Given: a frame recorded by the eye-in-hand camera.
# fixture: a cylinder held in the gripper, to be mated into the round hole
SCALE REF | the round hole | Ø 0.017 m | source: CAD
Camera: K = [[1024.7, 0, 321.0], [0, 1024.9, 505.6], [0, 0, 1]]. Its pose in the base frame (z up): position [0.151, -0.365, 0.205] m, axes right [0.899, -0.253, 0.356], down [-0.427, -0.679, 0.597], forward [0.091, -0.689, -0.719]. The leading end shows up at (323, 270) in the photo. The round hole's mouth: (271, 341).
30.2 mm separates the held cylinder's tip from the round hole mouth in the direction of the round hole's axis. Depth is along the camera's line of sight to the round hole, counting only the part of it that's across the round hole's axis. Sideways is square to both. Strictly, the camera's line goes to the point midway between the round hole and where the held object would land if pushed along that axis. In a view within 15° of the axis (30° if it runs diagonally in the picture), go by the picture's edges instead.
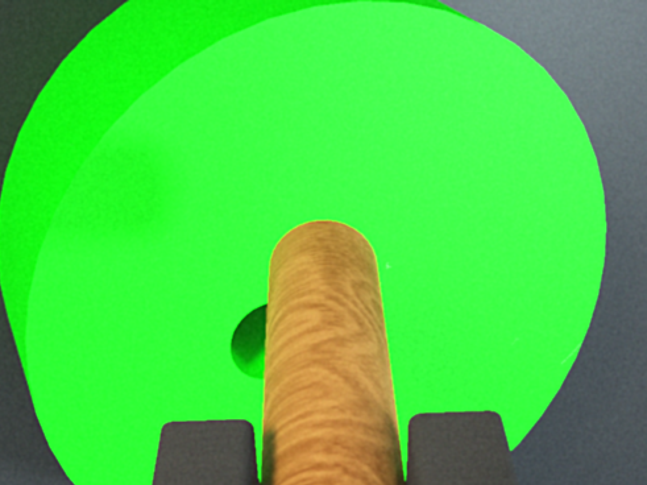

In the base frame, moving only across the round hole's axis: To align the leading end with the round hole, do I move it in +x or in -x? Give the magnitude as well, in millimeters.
-x, 7 mm
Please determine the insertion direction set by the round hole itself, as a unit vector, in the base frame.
[0.00, 0.00, -1.00]
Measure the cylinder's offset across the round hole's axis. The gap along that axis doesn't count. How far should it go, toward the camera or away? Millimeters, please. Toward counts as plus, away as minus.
-26 mm
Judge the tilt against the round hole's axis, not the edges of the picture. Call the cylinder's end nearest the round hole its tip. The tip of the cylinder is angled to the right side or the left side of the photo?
It is angled to the right side.
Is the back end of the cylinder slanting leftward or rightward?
It slants leftward.
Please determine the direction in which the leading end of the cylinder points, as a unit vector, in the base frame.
[0.33, -0.08, -0.94]
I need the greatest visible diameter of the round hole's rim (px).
88 px
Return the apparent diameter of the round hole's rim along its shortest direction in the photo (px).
72 px
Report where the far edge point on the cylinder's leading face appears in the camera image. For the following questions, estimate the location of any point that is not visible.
(348, 312)
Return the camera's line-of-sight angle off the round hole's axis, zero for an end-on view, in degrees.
34.9°
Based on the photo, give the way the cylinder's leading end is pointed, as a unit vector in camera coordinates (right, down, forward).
[-0.02, -0.65, 0.76]
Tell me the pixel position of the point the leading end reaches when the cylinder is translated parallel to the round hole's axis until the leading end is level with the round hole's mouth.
(261, 196)
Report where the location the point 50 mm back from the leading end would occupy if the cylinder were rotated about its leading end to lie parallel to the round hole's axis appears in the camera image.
(473, 452)
